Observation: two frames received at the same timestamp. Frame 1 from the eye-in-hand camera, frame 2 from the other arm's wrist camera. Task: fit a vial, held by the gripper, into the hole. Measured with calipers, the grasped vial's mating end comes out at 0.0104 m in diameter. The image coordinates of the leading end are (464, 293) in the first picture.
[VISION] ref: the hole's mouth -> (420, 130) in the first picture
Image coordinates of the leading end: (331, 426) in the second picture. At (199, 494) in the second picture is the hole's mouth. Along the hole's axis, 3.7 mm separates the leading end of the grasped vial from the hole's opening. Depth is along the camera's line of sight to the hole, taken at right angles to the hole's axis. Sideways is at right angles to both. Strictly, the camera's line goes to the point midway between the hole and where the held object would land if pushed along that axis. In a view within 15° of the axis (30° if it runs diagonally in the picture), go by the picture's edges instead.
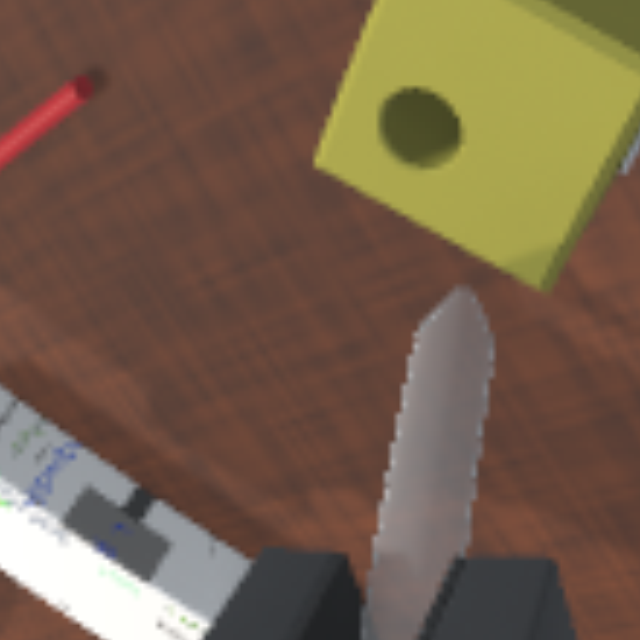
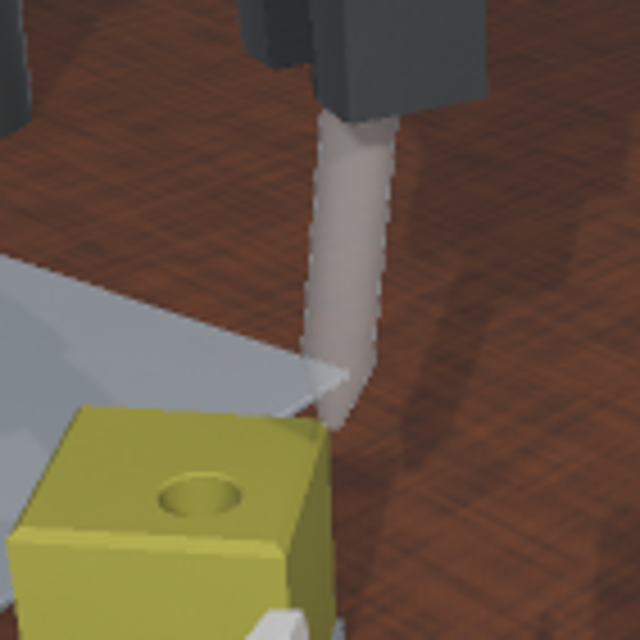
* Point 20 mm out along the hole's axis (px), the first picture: (354, 208)
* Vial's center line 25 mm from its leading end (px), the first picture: (437, 440)
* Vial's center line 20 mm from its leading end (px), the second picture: (343, 292)
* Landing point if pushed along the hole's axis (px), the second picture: (332, 448)
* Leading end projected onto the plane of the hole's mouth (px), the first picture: (474, 278)
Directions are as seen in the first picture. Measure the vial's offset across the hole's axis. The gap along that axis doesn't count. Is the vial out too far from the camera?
Yes
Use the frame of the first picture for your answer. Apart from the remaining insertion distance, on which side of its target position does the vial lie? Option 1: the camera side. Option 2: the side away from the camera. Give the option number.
2
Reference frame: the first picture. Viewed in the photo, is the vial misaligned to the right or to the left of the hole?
Right
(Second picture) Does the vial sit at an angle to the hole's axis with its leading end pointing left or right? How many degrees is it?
8 degrees left
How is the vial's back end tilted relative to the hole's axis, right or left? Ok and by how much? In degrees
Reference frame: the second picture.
8 degrees right
